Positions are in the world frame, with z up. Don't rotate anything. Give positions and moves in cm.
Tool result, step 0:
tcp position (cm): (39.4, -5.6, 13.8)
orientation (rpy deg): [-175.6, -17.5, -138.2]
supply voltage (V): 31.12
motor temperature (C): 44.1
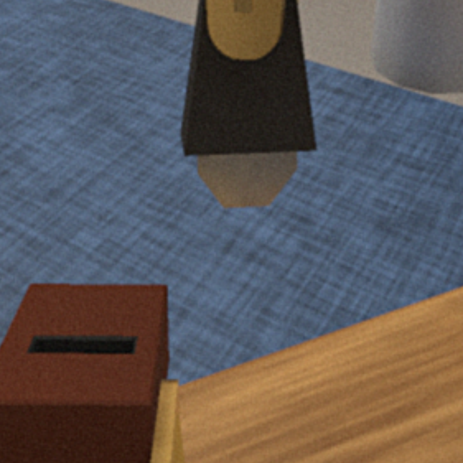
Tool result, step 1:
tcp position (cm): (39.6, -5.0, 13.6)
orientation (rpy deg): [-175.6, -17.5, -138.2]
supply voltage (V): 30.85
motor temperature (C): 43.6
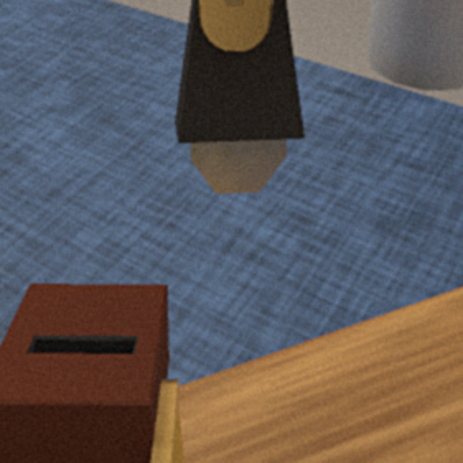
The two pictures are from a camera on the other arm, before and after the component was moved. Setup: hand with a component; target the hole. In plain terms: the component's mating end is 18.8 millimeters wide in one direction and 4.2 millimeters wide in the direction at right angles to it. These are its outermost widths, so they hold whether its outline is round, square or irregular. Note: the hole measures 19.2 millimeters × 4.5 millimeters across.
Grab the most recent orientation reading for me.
[-175.6, -17.5, -138.2]
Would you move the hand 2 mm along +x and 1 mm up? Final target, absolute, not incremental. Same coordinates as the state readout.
(39.8, -5.0, 13.7)
